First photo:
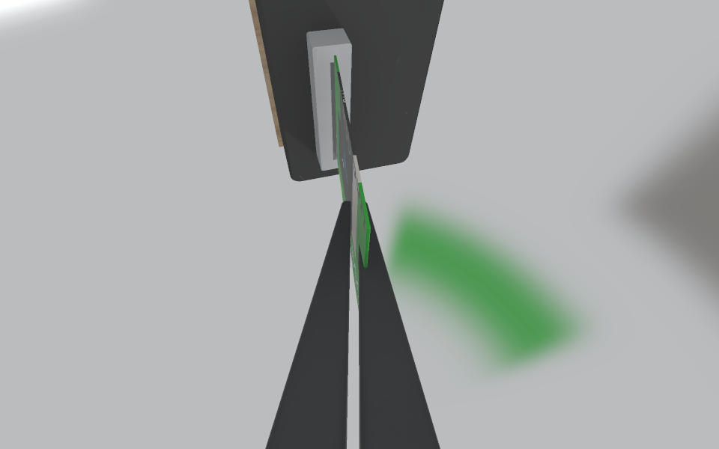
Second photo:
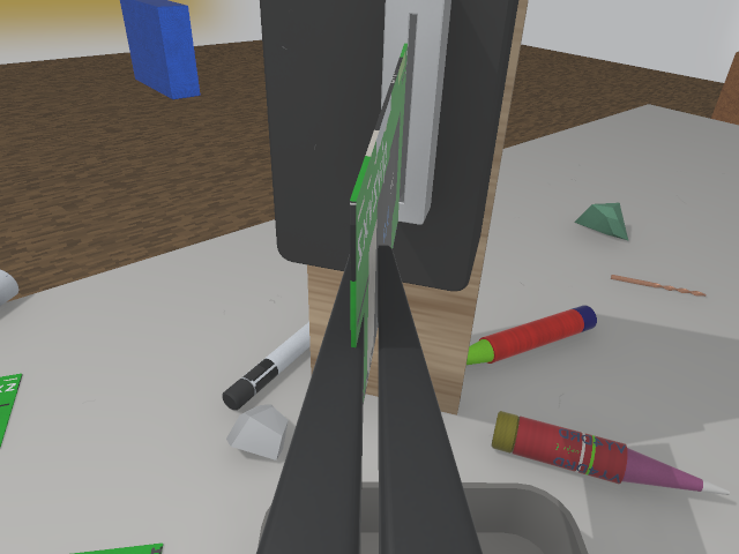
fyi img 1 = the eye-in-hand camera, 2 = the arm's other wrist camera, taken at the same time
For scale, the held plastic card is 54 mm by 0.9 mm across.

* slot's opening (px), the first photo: [334, 118]
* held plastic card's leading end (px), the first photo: [336, 115]
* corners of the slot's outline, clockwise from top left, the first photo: [330, 64], [335, 63], [336, 159], [333, 159]
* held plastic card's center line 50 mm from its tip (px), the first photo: [349, 195]
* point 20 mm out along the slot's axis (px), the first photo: [344, 147]
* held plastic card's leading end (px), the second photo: [400, 140]
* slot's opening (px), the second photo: [406, 117]
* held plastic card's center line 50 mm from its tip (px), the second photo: [379, 230]
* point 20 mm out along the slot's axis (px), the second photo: [389, 137]
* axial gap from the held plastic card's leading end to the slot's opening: 5.1 mm
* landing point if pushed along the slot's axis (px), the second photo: [404, 135]
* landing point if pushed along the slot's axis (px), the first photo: [334, 108]
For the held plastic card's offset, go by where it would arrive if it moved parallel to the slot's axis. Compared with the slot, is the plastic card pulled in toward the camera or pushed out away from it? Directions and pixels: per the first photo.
Pulled in
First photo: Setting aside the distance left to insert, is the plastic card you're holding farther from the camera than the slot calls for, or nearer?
Nearer
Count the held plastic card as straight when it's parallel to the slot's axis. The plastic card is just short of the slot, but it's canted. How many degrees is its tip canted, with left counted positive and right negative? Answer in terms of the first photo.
-7°
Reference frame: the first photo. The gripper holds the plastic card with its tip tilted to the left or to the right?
The tip is tilted to the right.
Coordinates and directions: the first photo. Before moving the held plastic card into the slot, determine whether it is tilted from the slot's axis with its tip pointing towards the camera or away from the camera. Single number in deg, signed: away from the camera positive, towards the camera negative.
7
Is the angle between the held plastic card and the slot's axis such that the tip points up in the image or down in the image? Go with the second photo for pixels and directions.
up
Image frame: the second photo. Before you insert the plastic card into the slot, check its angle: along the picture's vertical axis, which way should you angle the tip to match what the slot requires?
Down
